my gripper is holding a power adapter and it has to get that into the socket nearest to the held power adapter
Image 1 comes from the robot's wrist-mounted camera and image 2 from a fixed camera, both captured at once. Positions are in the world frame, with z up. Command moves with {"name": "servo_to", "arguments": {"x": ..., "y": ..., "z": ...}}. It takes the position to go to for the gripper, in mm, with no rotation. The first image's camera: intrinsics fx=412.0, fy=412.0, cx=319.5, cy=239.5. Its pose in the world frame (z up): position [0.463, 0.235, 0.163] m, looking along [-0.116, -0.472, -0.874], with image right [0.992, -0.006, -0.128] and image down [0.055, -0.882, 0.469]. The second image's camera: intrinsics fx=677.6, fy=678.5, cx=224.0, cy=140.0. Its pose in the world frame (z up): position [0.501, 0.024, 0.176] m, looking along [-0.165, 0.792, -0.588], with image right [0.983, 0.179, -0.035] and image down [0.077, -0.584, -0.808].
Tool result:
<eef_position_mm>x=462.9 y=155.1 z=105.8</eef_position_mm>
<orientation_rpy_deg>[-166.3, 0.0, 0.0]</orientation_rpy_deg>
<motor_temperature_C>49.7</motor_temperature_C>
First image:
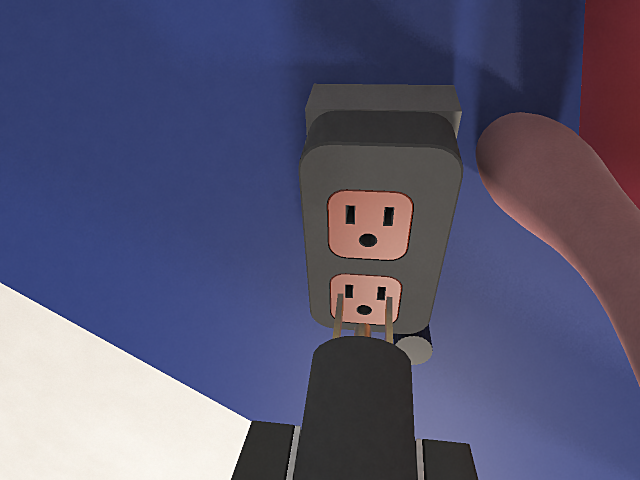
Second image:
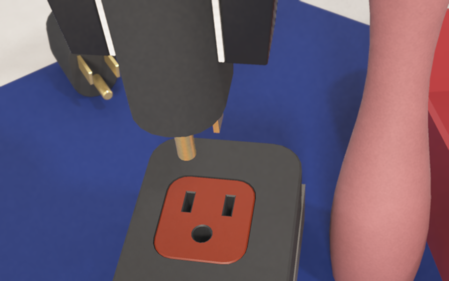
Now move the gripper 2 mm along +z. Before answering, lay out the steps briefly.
Now at x=462.9 y=155.1 z=105.8
Move by x=0.0 y=0.0 z=2.0
x: 462.9 + 0.0 = 462.9
y: 155.1 + 0.0 = 155.1
z: 105.8 + 2.0 = 107.8
Answer: {"name": "servo_to", "arguments": {"x": 462.9, "y": 155.1, "z": 107.8}}
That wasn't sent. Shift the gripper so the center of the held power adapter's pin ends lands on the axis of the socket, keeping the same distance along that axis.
{"name": "servo_to", "arguments": {"x": 462.9, "y": 155.0, "z": 105.8}}
